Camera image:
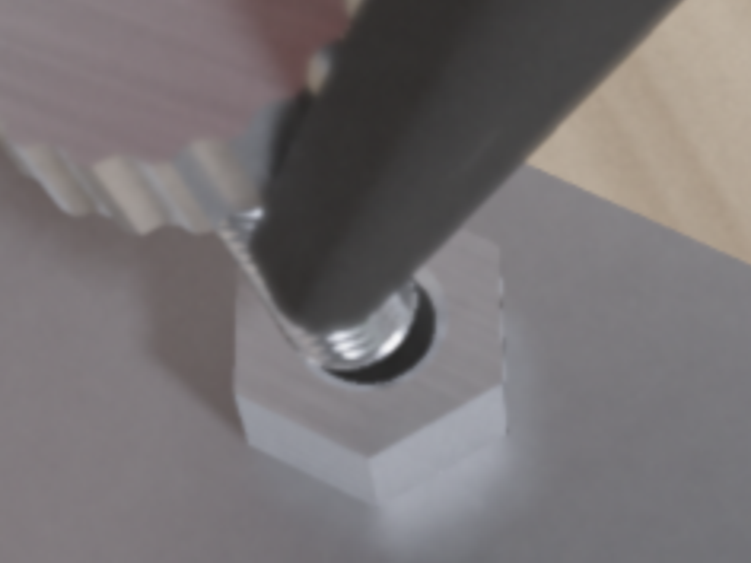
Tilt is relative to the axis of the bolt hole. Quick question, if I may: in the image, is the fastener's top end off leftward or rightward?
It is off 9° leftward.

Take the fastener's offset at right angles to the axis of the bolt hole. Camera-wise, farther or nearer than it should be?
Nearer

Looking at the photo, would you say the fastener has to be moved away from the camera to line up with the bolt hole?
Yes

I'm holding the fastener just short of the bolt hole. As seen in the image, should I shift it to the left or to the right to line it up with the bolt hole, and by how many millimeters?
To the right, 1.0 mm
